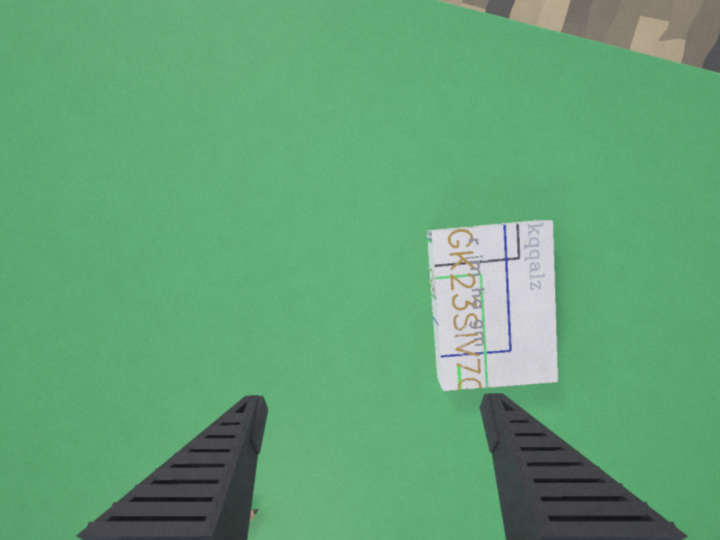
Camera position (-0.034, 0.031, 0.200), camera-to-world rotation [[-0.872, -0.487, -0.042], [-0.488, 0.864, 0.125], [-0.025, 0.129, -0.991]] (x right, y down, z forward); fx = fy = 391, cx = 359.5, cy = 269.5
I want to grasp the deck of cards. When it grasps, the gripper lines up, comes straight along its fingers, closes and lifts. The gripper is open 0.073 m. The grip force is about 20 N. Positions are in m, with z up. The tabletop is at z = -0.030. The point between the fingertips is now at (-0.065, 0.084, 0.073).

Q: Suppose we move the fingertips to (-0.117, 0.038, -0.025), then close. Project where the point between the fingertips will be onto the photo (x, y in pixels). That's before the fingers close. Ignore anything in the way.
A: (489, 300)

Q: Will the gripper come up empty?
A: No.
